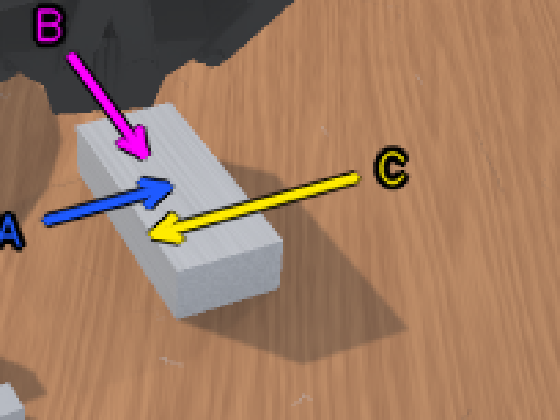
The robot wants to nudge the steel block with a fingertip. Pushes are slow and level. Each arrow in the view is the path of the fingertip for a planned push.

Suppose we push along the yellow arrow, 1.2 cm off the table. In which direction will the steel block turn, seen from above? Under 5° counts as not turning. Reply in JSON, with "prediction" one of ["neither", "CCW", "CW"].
{"prediction": "CW"}
